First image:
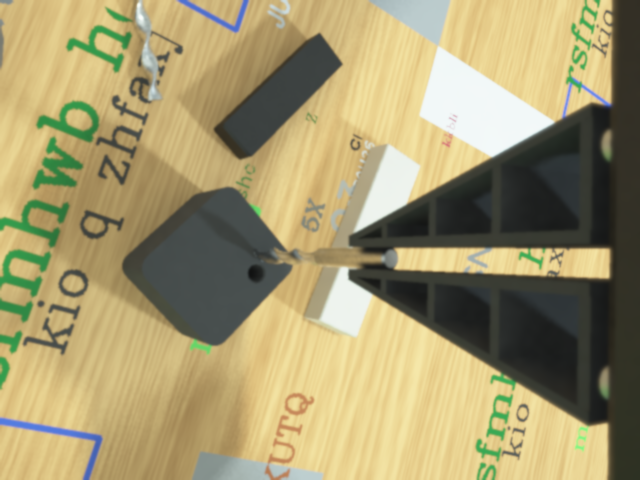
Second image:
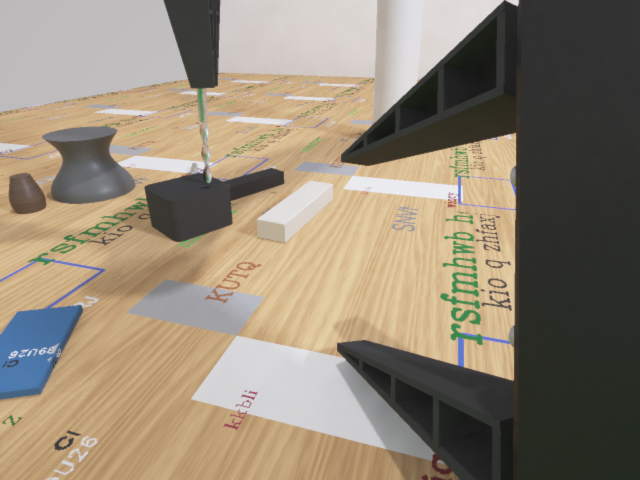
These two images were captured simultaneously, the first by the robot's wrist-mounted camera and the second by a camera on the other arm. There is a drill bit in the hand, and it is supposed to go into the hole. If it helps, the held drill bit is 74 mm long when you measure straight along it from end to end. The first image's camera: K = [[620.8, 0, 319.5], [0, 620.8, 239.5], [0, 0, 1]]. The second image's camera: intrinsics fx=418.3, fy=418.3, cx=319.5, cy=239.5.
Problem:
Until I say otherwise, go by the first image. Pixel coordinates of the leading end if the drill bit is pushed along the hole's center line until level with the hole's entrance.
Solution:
(257, 255)

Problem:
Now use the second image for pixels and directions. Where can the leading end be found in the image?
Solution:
(207, 181)

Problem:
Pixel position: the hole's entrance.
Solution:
(205, 186)

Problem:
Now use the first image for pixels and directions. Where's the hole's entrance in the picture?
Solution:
(256, 272)

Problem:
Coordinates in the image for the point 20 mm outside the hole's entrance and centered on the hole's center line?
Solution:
(281, 275)

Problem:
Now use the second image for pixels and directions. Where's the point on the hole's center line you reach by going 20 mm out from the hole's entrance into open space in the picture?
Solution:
(201, 157)

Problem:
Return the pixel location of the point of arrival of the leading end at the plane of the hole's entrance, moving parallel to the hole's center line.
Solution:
(207, 183)

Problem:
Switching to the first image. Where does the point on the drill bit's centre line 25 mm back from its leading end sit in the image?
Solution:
(294, 256)

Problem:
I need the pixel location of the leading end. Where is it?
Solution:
(258, 255)

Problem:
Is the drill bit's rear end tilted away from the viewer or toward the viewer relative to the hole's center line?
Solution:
away

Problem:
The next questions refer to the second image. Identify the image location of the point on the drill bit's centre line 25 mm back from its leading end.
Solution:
(205, 145)

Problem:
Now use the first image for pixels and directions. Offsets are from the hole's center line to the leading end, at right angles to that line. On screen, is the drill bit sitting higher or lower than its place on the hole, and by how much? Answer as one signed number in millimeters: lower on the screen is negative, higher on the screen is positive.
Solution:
+6.5 mm

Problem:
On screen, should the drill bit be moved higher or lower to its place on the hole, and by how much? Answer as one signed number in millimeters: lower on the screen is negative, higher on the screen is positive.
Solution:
-6.5 mm

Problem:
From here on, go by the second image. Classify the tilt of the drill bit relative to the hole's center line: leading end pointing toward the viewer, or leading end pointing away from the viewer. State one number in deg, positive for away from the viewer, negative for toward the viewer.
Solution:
1

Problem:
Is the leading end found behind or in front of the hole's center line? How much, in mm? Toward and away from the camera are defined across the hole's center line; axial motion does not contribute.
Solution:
6.2 mm behind
